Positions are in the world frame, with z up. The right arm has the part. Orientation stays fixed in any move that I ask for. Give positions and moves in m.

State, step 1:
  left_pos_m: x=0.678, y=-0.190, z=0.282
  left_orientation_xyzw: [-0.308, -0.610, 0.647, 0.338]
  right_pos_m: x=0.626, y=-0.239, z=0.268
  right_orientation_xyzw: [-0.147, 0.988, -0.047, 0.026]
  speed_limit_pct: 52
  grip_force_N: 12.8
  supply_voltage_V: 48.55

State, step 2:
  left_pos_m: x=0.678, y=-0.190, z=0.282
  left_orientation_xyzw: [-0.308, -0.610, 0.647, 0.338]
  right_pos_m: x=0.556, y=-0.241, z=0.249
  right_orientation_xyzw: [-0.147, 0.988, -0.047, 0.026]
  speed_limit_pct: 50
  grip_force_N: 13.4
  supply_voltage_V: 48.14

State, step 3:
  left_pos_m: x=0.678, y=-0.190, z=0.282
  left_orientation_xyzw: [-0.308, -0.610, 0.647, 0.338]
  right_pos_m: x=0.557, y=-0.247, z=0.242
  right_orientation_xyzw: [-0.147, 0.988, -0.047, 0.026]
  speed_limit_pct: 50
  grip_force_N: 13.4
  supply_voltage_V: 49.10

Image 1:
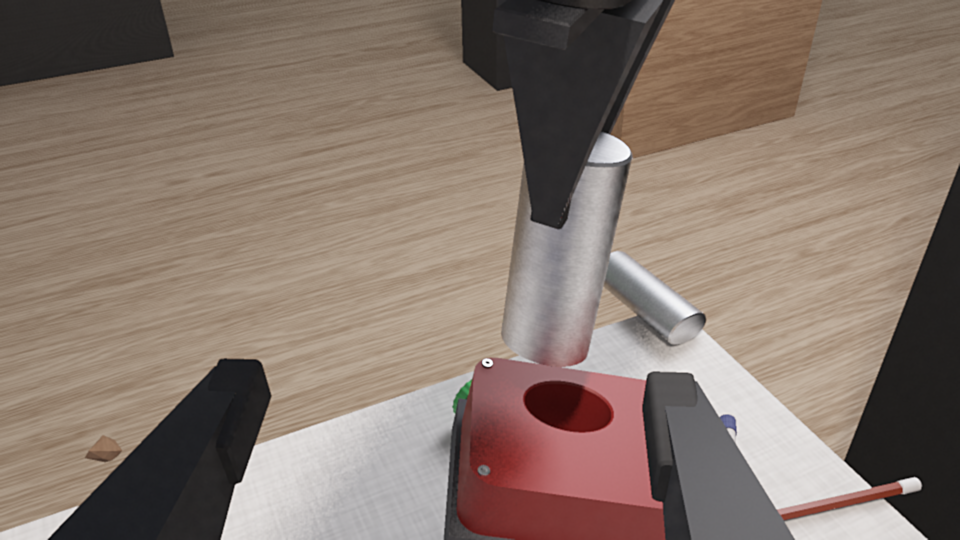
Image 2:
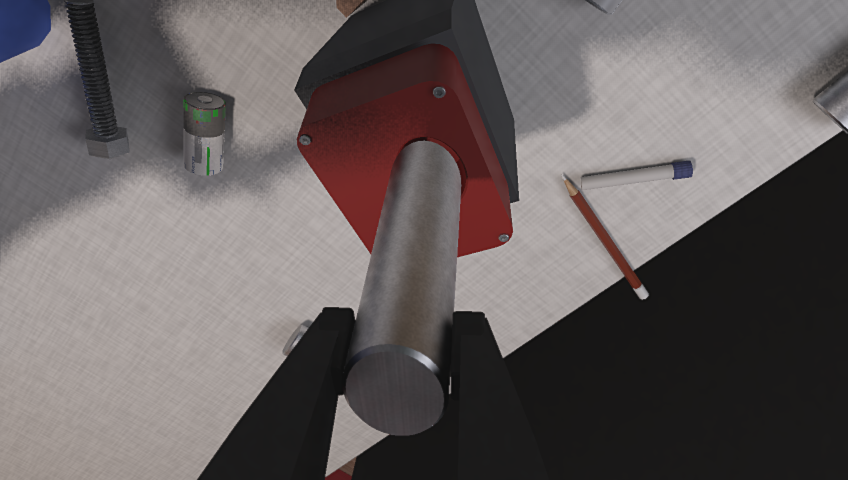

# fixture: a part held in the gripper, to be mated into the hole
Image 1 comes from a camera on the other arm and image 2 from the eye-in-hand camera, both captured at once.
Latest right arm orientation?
[-0.147, 0.988, -0.047, 0.026]
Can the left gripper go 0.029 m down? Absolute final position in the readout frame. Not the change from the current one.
x=0.678, y=-0.190, z=0.253
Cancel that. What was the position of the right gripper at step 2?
x=0.556, y=-0.241, z=0.249
